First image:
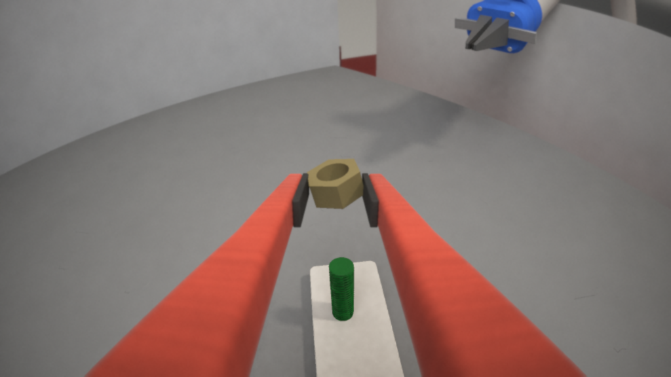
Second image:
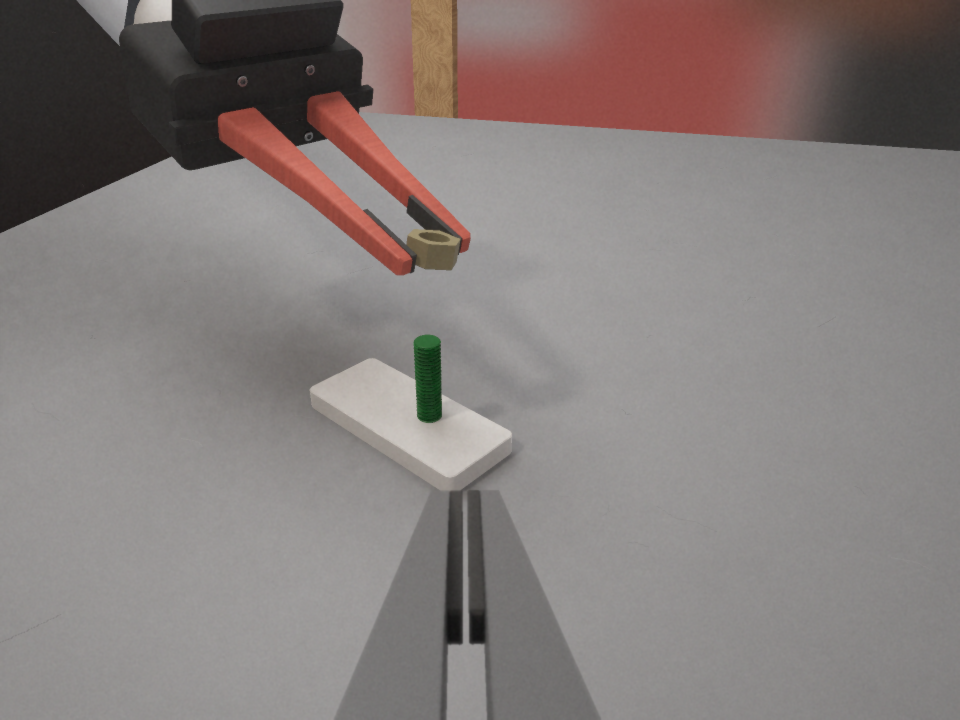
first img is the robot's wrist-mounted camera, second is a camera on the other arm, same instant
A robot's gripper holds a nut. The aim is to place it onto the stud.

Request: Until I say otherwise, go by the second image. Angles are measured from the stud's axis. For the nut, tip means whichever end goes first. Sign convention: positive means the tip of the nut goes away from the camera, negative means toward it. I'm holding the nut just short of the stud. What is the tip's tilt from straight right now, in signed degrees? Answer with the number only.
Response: -6
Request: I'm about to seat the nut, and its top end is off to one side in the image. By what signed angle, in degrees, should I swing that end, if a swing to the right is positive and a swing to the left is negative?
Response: -10°
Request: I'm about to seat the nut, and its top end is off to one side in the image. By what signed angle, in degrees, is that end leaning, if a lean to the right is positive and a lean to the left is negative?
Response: 10°
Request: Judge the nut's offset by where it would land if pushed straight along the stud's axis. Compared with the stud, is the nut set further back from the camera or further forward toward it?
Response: Further forward
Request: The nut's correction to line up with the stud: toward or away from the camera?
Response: Away
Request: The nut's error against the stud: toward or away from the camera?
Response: Toward
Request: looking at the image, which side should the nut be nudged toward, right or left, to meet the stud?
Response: left
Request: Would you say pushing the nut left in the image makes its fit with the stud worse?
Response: No
